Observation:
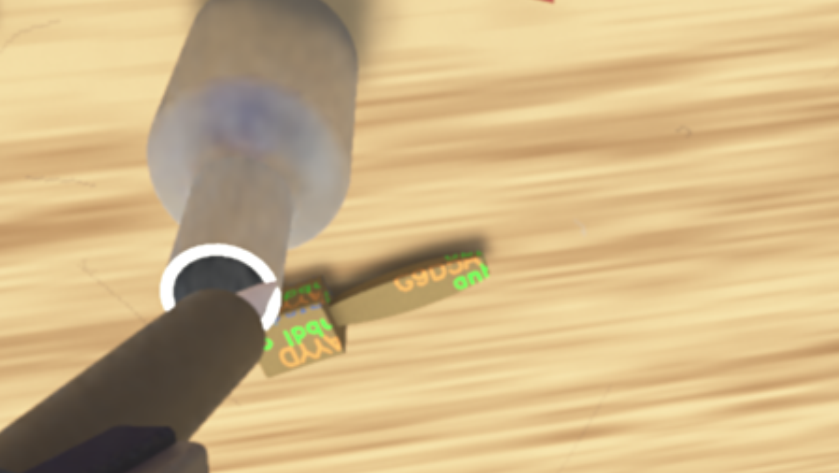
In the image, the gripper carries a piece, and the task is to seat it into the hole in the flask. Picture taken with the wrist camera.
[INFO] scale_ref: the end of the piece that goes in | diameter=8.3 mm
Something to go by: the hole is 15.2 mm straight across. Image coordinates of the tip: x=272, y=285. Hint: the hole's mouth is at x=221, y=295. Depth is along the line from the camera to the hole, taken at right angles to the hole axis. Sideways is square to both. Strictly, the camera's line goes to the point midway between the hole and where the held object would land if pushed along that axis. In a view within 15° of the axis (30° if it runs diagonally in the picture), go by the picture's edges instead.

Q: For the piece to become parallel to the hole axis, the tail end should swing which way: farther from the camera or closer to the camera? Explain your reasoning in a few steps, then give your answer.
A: Tip at x=272, y=285
50 mm back along its center line: x=193, y=356
If it were straight, that would be at x=244, y=460
The difference has a component of 84.6 px closer to the camera
At about 6.67 px/mm, that's 84.6 / 6.67 = 12.7 mm
Its tail end leans asin(12.7 / 50) = 15° that way, so its tip points farther from the camera
So: Farther
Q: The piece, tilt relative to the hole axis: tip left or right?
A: Right
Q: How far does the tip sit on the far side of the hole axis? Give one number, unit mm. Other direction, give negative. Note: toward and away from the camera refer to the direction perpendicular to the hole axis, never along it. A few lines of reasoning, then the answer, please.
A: Tip at x=272, y=285, hole at x=221, y=295
Gap along the axis ≈ 8.8 mm
Pushed straight in, it lands at x=276, y=260
Its miss has a component of 45.1 px closer to the camera
Scale that way ≈ 5.41 px/mm
Offset = 45.1 / 5.41 = 8.3 mm
So: -8.3
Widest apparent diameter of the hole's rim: 99 px
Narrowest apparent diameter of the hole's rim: 81 px
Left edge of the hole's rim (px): x=172, y=286
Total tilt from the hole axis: 18 degrees
